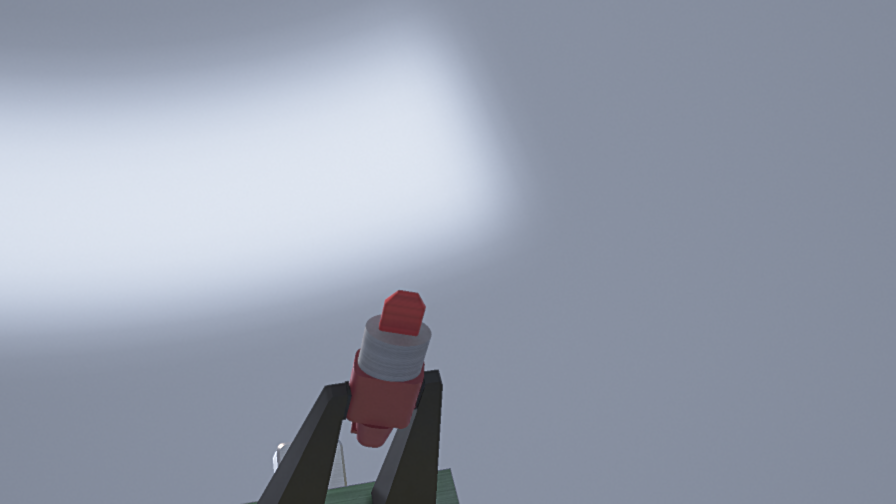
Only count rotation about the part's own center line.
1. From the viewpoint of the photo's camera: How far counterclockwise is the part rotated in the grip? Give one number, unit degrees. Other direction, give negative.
-18
